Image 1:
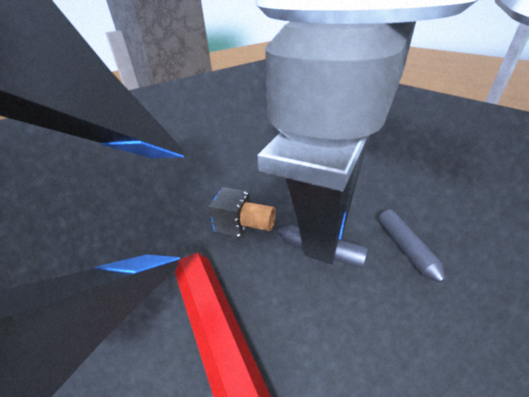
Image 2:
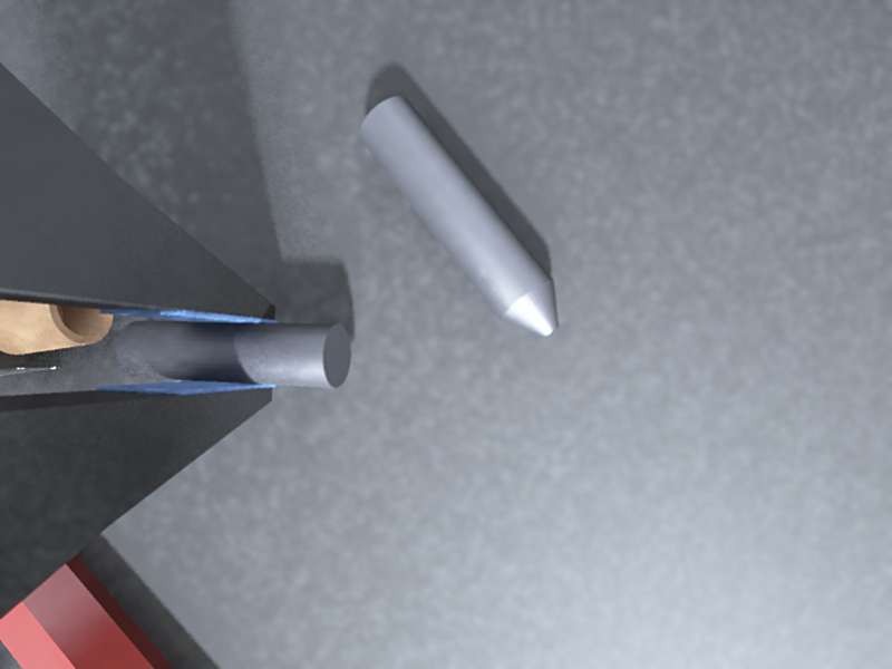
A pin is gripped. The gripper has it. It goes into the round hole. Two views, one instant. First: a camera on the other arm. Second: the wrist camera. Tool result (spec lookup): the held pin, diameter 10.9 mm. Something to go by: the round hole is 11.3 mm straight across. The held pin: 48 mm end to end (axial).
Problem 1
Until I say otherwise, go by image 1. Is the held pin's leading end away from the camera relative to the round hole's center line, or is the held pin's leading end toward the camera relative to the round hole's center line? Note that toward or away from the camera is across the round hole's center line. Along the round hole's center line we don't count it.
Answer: toward
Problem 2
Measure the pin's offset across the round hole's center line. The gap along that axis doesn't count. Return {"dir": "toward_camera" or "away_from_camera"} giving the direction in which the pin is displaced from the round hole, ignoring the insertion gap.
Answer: {"dir": "toward_camera"}
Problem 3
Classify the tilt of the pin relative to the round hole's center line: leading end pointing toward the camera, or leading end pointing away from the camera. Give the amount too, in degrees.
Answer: 5° away
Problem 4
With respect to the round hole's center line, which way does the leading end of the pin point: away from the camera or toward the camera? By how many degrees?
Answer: 5° away
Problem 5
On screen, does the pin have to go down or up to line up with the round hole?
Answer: Up
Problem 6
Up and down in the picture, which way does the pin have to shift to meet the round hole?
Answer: Up
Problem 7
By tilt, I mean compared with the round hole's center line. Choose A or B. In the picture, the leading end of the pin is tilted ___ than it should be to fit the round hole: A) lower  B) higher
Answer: B
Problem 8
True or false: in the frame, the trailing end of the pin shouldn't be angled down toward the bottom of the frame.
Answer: True
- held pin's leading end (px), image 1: (278, 230)
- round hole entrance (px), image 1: (272, 218)
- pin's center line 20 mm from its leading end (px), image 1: (312, 241)
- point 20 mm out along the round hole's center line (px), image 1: (305, 225)
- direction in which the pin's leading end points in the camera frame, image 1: [-0.89, -0.25, 0.37]
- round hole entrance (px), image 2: (82, 307)
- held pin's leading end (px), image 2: (110, 348)
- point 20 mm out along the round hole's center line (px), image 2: (166, 293)
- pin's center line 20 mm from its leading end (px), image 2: (199, 351)
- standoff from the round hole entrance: 6.4 mm
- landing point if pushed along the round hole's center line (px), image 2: (84, 352)
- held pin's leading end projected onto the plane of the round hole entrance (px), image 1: (267, 228)
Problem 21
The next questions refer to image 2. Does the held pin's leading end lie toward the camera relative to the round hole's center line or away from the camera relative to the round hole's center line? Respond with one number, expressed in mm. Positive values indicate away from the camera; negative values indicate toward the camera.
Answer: -1.9
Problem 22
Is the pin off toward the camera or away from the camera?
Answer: toward the camera
